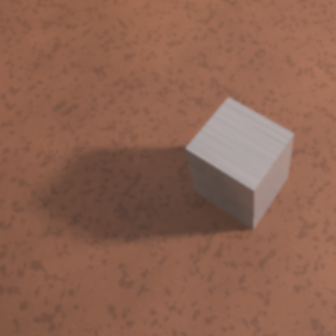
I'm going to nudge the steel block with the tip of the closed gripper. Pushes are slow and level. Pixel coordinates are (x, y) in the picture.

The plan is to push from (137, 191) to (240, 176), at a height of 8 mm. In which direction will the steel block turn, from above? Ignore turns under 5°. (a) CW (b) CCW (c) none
c
